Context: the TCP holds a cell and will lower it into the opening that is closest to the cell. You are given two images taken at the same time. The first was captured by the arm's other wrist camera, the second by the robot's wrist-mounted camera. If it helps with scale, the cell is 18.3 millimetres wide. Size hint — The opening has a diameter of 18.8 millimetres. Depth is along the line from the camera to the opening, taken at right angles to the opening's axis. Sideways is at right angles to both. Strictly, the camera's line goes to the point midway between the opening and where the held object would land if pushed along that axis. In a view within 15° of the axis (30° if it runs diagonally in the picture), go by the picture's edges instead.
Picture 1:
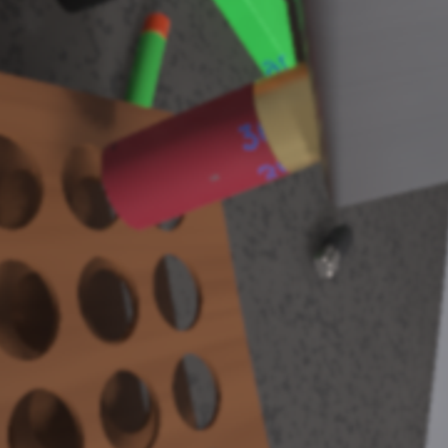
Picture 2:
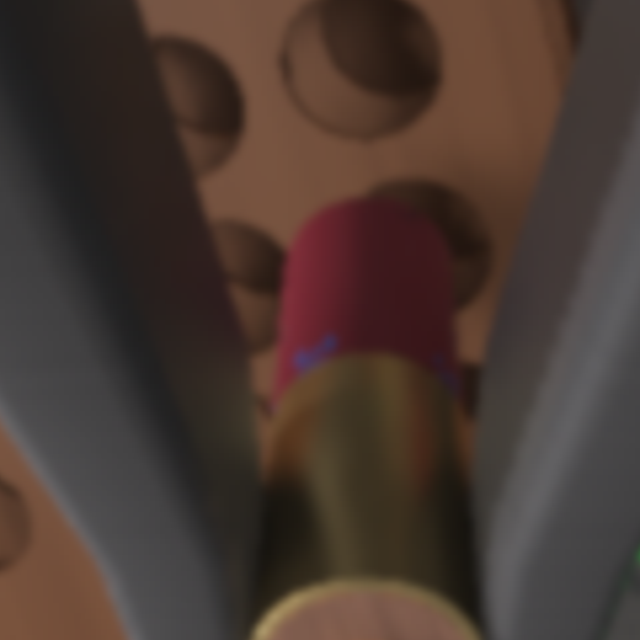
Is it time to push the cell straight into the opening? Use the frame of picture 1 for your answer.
Not yet. Swing the cell's rear end 5° toward the bottom of the picture and 13° nearer to the camera, pivoting on its leading end. Shift the cell 1.9 mm toward the top of the picture and 3.4 mm further from the camera. Then slide it straight in.
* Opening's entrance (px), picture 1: (93, 187)
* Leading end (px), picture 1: (125, 186)
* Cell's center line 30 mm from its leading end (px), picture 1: (260, 132)
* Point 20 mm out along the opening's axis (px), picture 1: (164, 164)
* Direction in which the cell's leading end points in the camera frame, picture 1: [-0.93, 0.34, 0.13]
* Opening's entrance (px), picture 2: (414, 252)
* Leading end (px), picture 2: (368, 267)
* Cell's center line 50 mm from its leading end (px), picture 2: (367, 549)
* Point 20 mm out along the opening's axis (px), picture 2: (385, 312)
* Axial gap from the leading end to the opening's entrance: 11.5 mm
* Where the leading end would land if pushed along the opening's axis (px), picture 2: (386, 235)
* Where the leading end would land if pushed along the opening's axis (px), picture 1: (85, 199)
